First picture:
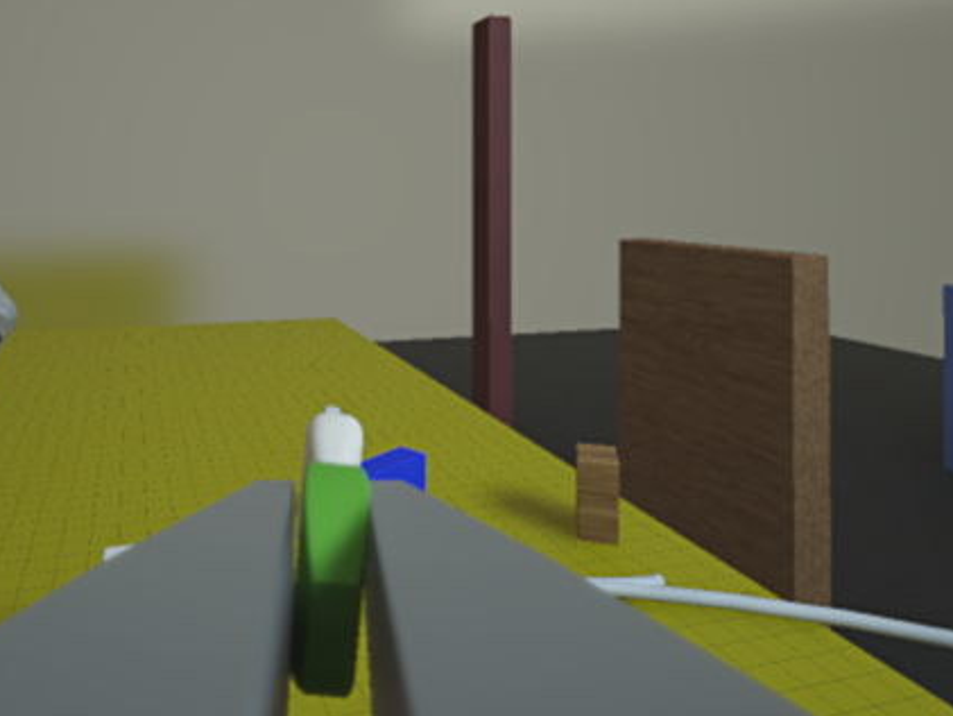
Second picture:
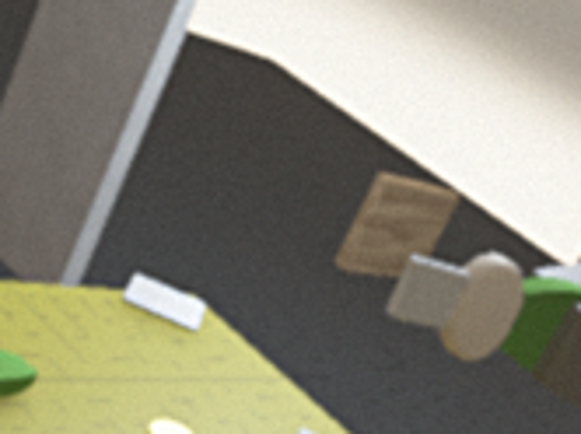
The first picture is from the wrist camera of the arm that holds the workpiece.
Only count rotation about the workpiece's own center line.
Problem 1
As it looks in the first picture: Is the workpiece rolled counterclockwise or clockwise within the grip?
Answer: clockwise
